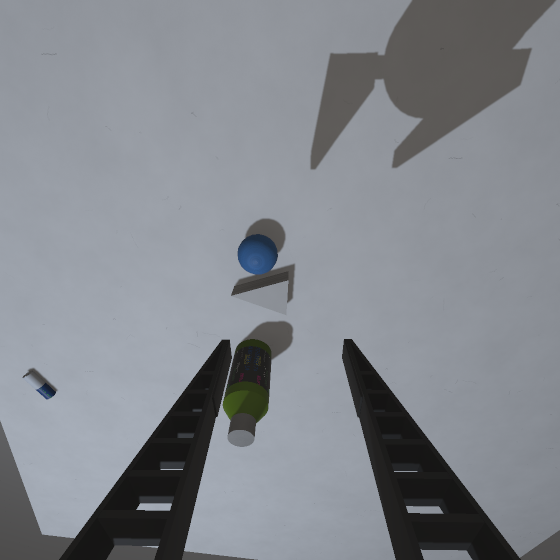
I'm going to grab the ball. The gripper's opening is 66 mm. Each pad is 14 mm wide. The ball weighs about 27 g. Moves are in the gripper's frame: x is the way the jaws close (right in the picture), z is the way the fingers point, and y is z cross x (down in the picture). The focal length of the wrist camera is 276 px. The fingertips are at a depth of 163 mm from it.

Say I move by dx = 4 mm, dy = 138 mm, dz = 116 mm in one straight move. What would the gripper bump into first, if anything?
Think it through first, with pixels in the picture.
Path of the gripper's tip: [286, 348] to [290, 372]
Height above the table: 179 mm to 62 mm
After 173 mm, a finger hits the bottle at [251, 391].
Answer: The bottle

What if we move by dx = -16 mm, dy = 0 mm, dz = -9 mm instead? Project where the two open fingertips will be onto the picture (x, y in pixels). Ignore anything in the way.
[200, 359] and [317, 359]

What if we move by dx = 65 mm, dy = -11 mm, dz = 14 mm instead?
[338, 318] and [447, 318]

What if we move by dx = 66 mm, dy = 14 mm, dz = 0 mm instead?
[341, 365] and [450, 365]

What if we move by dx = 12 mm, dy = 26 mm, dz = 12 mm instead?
[256, 366] and [354, 366]
